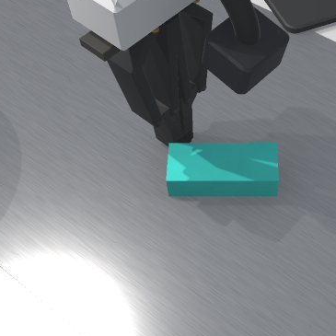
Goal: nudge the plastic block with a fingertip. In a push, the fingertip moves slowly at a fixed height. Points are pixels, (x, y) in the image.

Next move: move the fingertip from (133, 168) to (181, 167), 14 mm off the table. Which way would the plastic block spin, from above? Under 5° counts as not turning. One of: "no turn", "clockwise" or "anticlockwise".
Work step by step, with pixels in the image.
In the image, it goes mostly right.
The center of mass is at (222, 169).
The push's line passes through the center of mass.
Pushing right, through the center of mass, slides it with almost no turn.
Answer: no turn
